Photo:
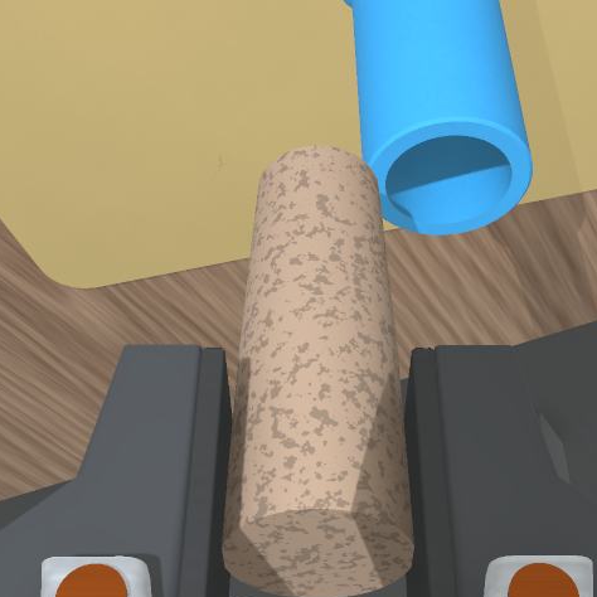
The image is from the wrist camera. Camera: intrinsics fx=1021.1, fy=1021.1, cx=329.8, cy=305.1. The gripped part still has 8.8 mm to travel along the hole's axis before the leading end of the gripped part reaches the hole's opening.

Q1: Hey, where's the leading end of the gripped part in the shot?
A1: x=318, y=191
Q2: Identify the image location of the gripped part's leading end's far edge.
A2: x=324, y=233
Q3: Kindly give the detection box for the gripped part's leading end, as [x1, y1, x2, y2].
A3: [258, 145, 378, 234]
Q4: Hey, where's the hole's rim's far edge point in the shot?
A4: x=448, y=223
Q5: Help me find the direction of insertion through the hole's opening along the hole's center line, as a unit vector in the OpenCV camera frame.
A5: [-0.03, -0.80, 0.60]
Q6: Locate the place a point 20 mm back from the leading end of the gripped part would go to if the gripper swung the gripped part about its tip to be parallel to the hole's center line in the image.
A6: x=322, y=346
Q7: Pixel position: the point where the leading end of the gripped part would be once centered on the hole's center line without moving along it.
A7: x=455, y=238
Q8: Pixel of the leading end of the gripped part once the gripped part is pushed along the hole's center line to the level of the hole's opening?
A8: x=316, y=134
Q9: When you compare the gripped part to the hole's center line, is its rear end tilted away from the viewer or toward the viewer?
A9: toward
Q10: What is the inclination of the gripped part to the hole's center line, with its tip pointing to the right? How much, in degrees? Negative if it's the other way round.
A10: 1
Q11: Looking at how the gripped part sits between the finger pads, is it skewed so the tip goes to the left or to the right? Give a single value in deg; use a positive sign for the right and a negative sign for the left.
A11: 0
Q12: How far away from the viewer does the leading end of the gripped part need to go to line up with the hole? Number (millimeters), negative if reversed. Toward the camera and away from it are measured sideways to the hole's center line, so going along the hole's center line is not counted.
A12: 10
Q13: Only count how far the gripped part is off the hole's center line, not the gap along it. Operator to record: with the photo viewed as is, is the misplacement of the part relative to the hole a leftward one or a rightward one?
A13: Leftward
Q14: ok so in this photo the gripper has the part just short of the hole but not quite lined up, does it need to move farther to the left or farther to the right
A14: farther to the right
